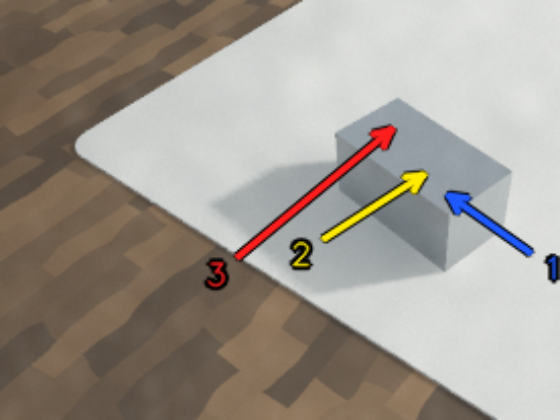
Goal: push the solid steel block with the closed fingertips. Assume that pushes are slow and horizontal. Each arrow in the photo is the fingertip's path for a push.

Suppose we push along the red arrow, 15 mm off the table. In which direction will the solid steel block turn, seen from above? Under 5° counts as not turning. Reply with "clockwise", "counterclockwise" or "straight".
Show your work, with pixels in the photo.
The push goes from (238, 256) to (391, 130).
In the photo, it goes mostly right.
The center of mass is at (420, 181). Projected to the push's height, it's at (420, 171).
The push's line passes above the center of mass.
Pushing right, above the center of mass, turns it clockwise.
Answer: clockwise
